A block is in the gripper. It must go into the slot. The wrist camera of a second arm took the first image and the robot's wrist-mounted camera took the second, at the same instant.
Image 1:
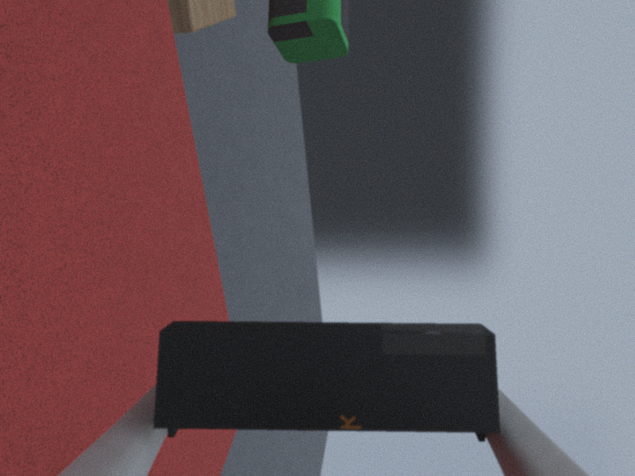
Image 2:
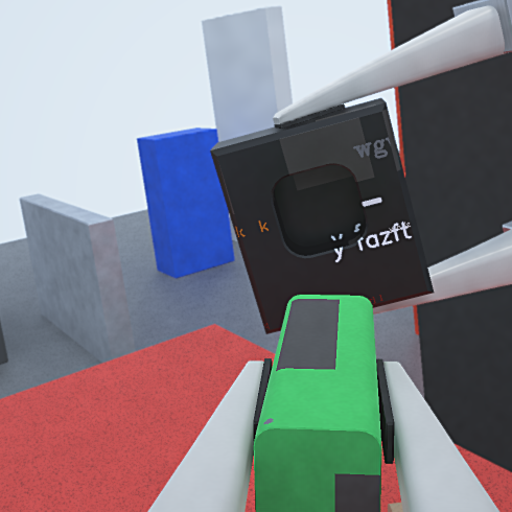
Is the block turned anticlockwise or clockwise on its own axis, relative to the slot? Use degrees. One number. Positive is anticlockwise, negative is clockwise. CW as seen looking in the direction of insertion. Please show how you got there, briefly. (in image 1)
Across its tip, its midline runs from (276, 47) to (342, 37)
Matched to the slot, that would run from (274, 42) to (343, 42)
So it's rolled about 15° clockwise
=> -15
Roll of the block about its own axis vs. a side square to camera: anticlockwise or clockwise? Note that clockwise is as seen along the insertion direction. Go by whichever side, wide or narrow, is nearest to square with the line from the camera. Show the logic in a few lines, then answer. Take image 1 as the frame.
Across its tip, its midline runs from (276, 47) to (342, 37)
Square to the camera, that would run from (274, 41) to (343, 43)
So it's rolled about 17° clockwise
=> clockwise
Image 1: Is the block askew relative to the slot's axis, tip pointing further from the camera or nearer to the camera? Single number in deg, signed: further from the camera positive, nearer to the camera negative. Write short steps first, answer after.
Tip at (308, 42)
10 mm back along its center line: (309, 5)
If it were straight, that would be at (309, 4)
The difference has a component of 1.1 px further from the camera
At about 2.5 px/mm, that's 1.1 / 2.5 = 0.4 mm
Its back end leans asin(0.4 / 10) = 2° that way, so its tip points nearer to the camera
=> -2
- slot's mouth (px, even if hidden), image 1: (344, 325)
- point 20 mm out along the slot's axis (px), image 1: (344, 233)
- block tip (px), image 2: (329, 334)
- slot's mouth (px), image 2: (319, 211)
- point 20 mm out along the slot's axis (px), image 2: (319, 230)
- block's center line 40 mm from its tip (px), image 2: (319, 455)
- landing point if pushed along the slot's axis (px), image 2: (327, 239)
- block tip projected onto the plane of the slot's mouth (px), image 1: (305, 325)
